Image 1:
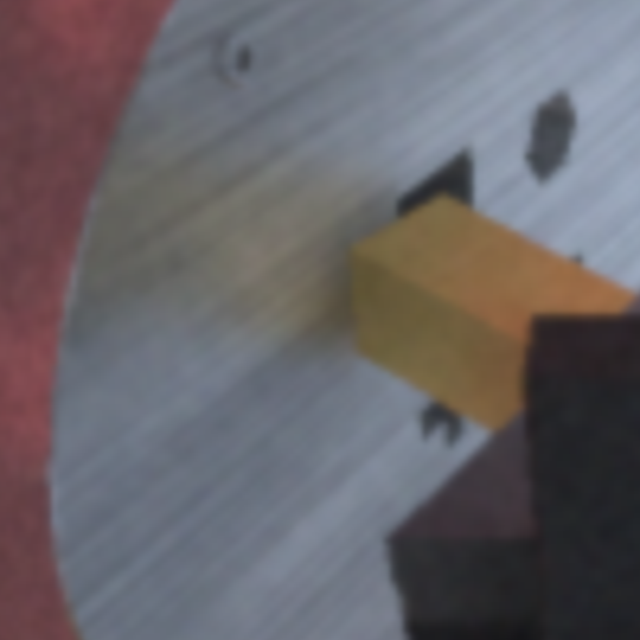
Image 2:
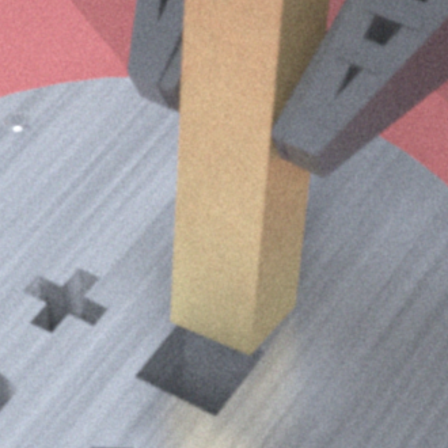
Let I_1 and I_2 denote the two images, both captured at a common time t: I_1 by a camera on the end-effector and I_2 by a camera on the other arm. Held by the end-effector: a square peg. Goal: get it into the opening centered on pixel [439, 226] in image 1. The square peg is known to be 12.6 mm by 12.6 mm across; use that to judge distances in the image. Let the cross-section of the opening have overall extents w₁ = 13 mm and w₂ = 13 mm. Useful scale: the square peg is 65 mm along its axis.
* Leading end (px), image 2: [233, 313]
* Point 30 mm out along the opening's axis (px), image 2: [202, 208]
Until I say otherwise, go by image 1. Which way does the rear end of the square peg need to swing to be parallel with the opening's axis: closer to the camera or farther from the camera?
Farther
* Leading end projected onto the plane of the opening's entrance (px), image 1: [386, 269]
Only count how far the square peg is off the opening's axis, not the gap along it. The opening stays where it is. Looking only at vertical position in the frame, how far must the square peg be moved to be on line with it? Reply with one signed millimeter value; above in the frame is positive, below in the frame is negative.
+5.8 mm
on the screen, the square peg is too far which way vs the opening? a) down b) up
a
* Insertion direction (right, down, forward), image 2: [0.04, 0.59, 0.80]
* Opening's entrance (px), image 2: [200, 364]
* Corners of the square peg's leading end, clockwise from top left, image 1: [348, 247], [443, 194], [445, 298], [356, 353]
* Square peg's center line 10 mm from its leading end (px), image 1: [475, 315]
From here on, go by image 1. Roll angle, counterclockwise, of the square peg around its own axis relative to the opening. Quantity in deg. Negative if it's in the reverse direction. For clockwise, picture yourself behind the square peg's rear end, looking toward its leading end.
0
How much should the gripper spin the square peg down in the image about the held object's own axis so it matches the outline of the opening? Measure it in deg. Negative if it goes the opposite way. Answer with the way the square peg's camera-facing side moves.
0
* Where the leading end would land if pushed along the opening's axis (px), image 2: [232, 321]
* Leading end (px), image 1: [399, 274]
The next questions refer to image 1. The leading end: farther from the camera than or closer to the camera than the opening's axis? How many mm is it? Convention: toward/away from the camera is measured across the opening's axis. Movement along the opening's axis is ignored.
7.0 mm closer
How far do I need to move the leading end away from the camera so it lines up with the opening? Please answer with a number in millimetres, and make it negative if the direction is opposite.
+7.0
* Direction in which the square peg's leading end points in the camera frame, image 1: [-0.80, -0.42, 0.42]
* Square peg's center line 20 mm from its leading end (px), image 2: [242, 194]
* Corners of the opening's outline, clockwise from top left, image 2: [184, 314], [265, 352], [216, 417], [134, 376]
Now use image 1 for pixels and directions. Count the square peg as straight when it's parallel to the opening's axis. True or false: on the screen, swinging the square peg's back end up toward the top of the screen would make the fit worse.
False
